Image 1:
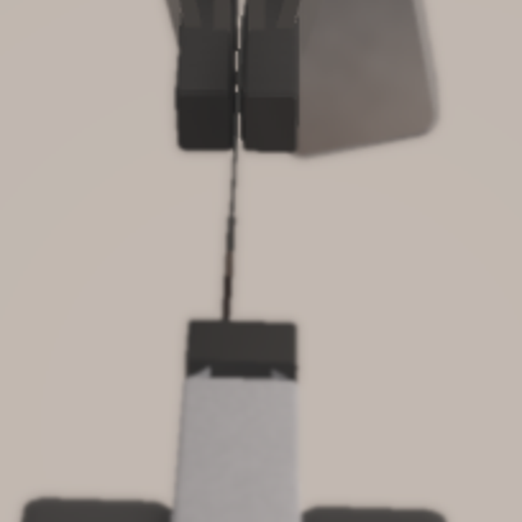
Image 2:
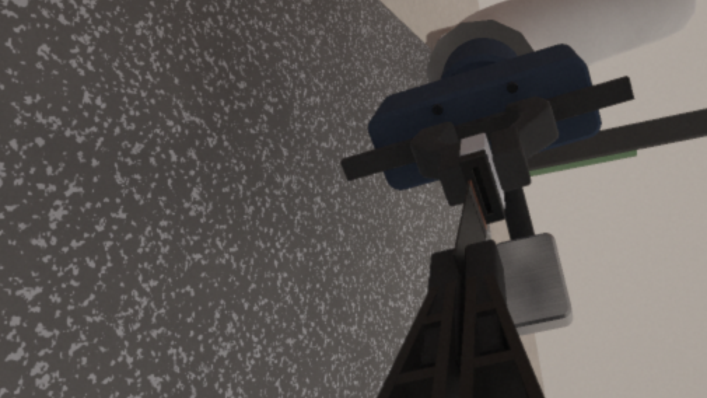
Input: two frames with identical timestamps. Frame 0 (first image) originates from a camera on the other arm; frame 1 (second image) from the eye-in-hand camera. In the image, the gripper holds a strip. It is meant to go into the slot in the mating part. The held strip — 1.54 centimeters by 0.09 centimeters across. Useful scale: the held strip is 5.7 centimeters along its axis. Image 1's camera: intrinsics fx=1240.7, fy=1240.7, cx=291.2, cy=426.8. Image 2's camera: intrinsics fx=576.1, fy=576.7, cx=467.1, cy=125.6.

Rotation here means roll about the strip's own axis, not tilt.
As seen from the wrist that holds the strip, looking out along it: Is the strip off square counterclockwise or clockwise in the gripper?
Counterclockwise

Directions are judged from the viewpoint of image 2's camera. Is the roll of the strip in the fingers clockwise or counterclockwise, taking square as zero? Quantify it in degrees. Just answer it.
Counterclockwise, 4 deg

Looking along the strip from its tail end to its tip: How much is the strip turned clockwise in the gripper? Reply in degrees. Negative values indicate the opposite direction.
-4

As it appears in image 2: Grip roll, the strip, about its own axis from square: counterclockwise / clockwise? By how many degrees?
Counterclockwise, 4 deg
